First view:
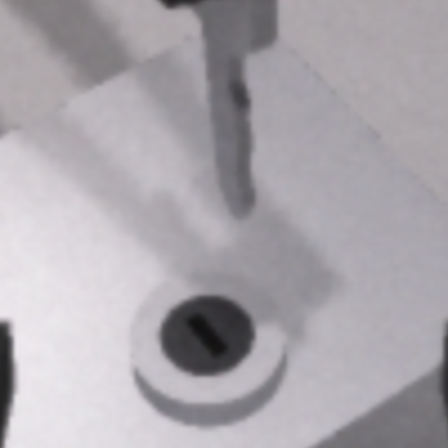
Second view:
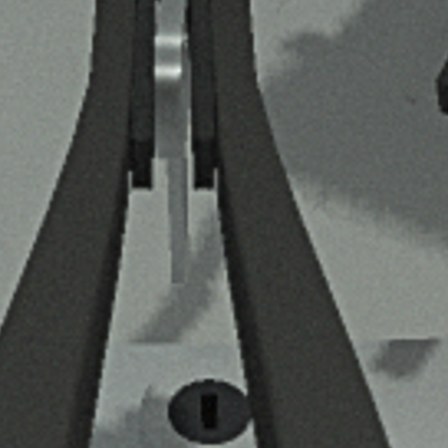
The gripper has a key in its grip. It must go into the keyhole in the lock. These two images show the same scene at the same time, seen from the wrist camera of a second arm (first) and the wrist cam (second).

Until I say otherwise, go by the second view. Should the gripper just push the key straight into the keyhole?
No. Tilt the key's tail end 5° away from the camera, pivoting on its tip. Turn it 5° counterclockwise, as seen from its tail end. Shift the key 4 mm right and 3 mm towards the camera. Then push it straight in.
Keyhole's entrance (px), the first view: (207, 335)
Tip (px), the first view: (240, 213)
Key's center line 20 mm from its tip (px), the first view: (228, 89)
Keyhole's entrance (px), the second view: (209, 411)
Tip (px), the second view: (181, 277)
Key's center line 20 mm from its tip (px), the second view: (177, 177)
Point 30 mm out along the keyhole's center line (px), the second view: (214, 274)
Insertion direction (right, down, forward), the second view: [0.00, 0.86, 0.51]
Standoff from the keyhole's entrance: 27 mm
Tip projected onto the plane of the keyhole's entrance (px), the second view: (180, 397)
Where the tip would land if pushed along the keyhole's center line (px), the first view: (246, 333)
